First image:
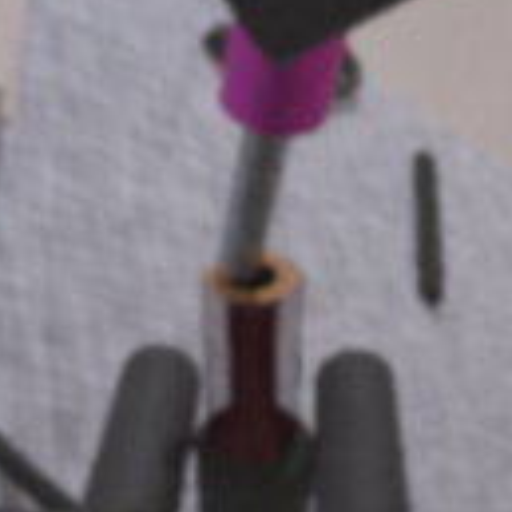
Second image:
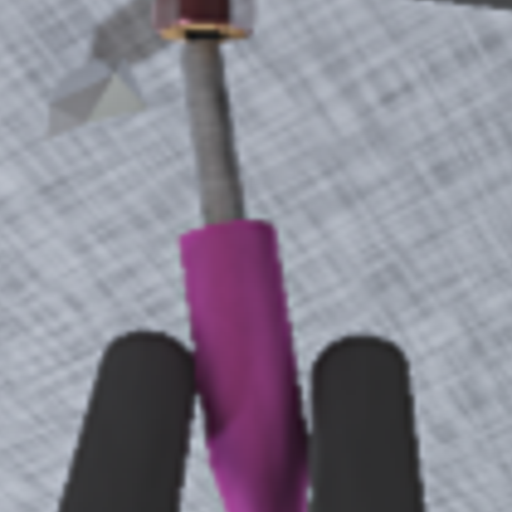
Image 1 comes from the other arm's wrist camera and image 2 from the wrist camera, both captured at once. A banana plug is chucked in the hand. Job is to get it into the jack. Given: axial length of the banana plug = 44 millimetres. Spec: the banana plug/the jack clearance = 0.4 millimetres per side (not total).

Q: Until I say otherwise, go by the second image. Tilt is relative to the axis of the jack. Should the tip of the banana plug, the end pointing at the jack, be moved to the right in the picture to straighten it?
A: Yes
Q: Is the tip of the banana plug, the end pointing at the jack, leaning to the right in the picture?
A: No
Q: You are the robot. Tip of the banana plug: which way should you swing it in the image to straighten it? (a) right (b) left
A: a
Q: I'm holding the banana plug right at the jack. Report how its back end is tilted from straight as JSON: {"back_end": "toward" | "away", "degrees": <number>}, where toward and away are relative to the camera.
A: {"back_end": "toward", "degrees": 11}
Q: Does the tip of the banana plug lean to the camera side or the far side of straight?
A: It leans to the far side, by 11°.
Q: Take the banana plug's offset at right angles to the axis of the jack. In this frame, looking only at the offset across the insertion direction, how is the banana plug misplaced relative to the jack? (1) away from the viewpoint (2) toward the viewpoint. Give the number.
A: 1
